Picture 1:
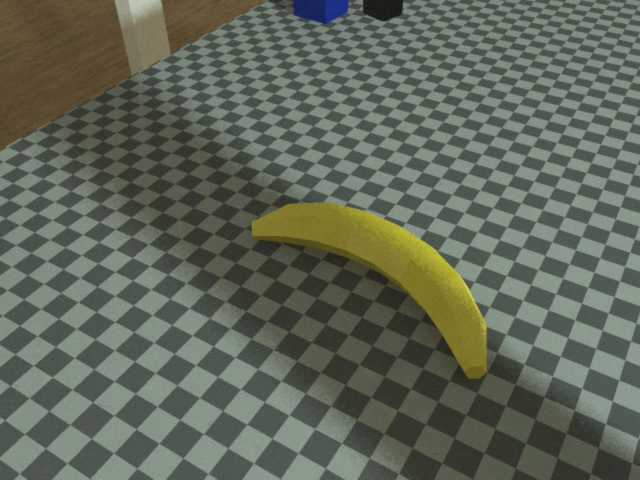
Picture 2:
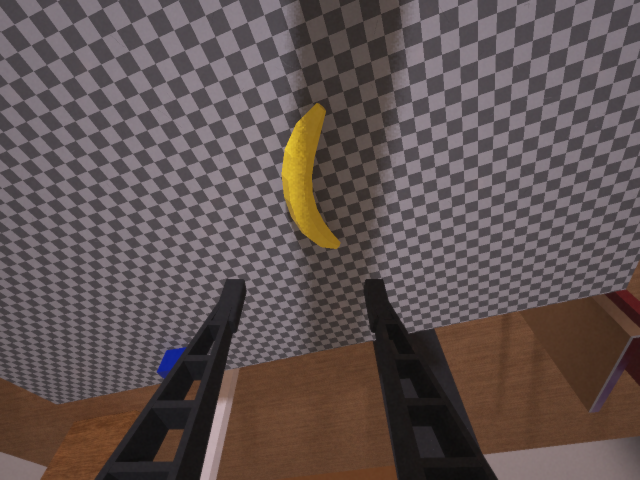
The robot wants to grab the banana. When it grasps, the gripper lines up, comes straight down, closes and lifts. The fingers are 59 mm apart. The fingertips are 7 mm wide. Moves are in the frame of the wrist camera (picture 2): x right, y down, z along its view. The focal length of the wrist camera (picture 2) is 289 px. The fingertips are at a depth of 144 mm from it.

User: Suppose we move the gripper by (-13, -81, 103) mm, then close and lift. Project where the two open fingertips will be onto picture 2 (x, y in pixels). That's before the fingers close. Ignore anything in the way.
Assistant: (262, 172) and (331, 172)

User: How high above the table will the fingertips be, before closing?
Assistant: 28 mm

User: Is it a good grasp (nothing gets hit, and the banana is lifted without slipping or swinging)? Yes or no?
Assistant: No
